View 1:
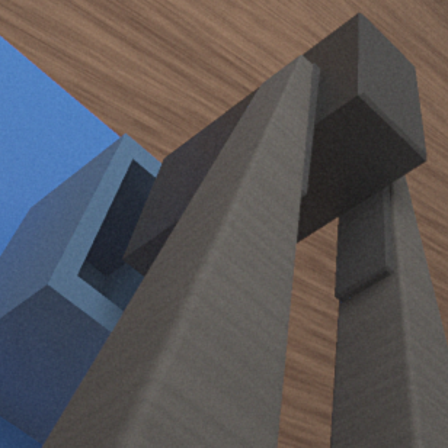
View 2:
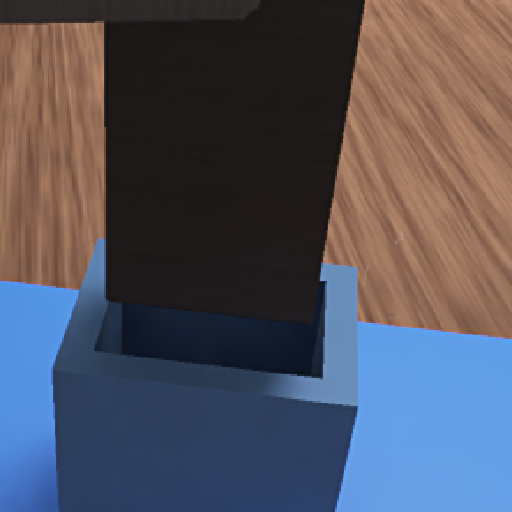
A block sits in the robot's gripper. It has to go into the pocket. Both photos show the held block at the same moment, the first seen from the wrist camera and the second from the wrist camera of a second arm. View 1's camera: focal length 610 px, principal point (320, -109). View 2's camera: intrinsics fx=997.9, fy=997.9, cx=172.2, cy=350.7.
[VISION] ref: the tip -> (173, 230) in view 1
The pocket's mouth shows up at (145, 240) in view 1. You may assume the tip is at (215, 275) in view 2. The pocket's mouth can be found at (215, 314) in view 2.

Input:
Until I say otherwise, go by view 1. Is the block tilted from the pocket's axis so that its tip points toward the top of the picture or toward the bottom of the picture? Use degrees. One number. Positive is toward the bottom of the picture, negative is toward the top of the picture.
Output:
0
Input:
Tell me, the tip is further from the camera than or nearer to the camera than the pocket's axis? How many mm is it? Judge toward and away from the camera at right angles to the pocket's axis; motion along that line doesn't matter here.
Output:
0.5 mm further
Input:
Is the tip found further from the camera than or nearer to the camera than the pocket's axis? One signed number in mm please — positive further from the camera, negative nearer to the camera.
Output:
0.5
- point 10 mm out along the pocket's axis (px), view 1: (170, 223)
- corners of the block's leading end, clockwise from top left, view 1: (163, 163), (213, 206), (185, 308), (123, 260)
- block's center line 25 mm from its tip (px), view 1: (239, 184)
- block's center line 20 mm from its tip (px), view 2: (223, 166)
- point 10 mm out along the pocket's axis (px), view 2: (219, 266)
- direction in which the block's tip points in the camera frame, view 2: [-0.04, 0.77, 0.64]
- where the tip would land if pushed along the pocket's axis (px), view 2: (211, 321)
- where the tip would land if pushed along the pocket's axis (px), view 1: (149, 246)
